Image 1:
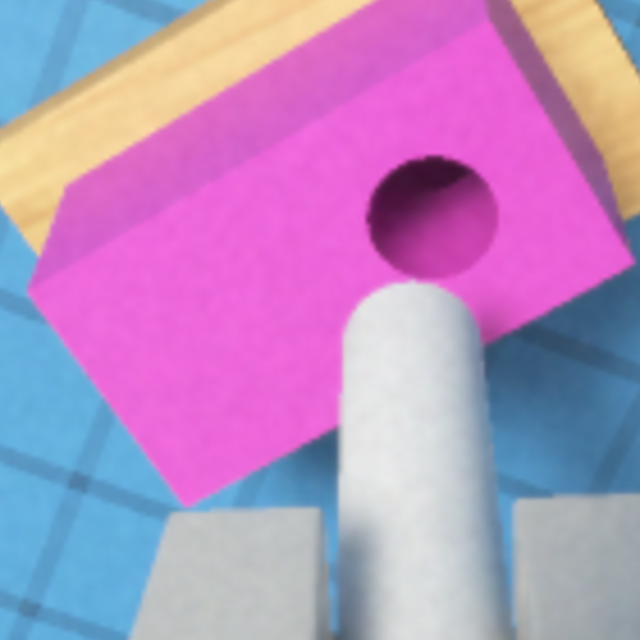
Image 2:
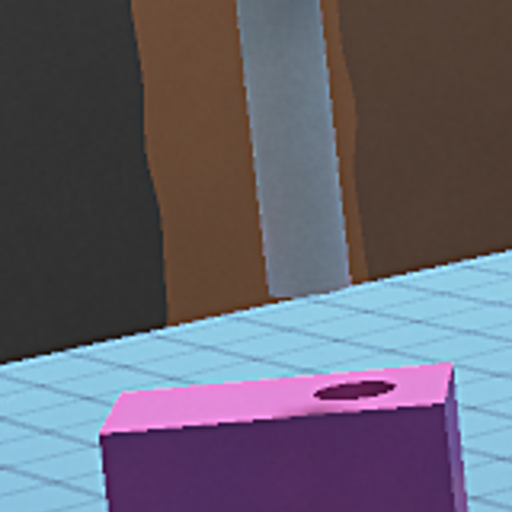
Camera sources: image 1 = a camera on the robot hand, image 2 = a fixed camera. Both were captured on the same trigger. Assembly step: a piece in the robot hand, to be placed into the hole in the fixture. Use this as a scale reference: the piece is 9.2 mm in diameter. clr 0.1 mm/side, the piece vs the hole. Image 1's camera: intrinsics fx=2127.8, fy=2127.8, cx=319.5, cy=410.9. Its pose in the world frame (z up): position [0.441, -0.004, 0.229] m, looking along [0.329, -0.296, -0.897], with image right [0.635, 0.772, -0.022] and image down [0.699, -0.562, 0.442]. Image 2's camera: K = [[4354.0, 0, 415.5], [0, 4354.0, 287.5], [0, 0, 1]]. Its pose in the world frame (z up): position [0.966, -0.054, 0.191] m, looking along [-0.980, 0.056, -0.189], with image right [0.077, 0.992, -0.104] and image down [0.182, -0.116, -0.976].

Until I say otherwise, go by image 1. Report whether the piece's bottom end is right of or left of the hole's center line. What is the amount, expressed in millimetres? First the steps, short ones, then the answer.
Tip at [412, 345], hole at [432, 218]
Gap along the axis ≈ 12.6 mm
Pushed straight in, it lands at [409, 272]
Its miss has a component of 26.5 px left
Scale that way ≈ 14.02 px/mm
Offset = 26.5 / 14.02 = 1.9 mm
Answer: 1.9 mm left
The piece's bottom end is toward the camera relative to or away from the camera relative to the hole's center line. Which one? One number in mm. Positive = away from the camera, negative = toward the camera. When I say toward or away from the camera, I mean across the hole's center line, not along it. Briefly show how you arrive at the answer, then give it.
Image 1: tip at [412, 345], hole at [432, 218]
Image 2: tip at [309, 288], hole at [355, 390]
Let g be the gap along the axis, d the offset away from image 1's camera, and s the offset to the right in image 1
s ≈ -1.9 mm
In image 1 it looks 8.3 mm out along the axis: 0.36 g + 0.93 d + 0.02 s = 8.3
In image 2 it looks 11.9 mm out along the axis: 0.98 g - 0.18 d - 0.11 s = 11.9
Solving: g = 12.7 mm, d = 4.1 mm
Answer: +4.1
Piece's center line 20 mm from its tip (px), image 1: [417, 488]
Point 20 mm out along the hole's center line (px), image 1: [440, 334]
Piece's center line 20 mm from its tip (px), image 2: [290, 112]
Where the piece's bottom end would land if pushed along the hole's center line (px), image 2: [322, 398]
